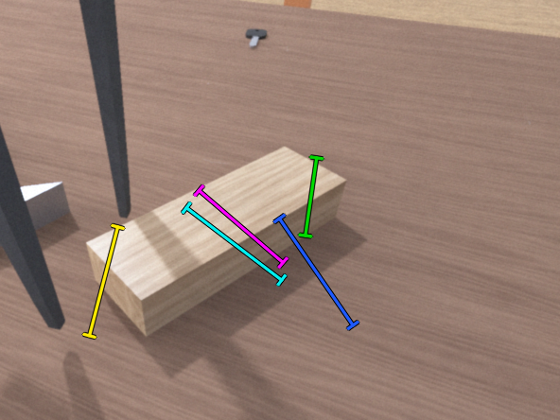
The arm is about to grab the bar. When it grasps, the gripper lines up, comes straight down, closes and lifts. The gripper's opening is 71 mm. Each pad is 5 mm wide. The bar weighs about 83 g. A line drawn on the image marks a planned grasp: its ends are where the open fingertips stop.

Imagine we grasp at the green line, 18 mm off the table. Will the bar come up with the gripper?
No.
